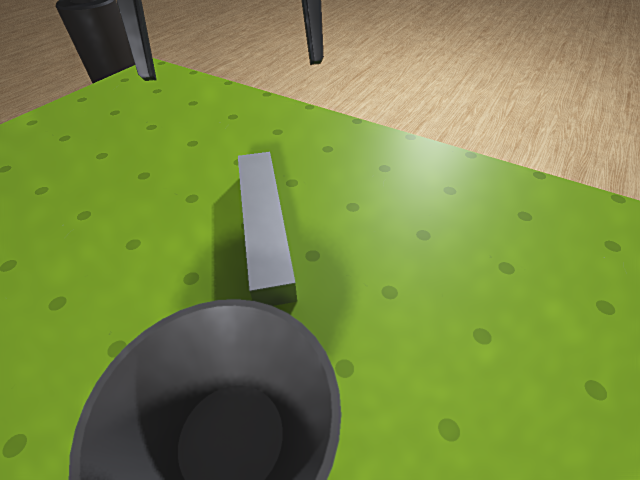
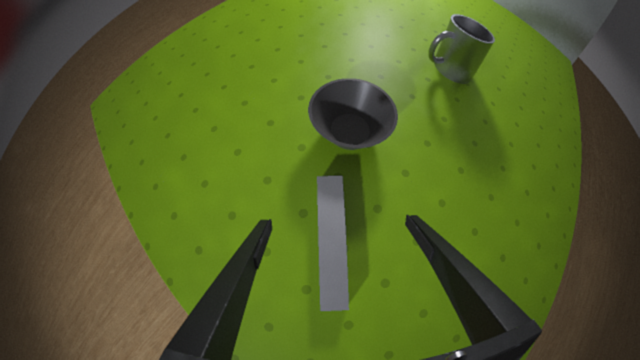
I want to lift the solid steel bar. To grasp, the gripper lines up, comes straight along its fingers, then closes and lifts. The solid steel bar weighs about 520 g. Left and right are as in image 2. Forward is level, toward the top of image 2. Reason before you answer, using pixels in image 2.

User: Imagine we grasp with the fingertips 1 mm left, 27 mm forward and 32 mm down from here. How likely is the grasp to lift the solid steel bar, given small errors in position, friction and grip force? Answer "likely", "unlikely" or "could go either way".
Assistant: Open fingertips: (282, 196) and (386, 194)
Their height above the table: 79 mm
Way in: clear.
Between the pads: nothing. They close 89 mm to the side of it.
Answer: unlikely
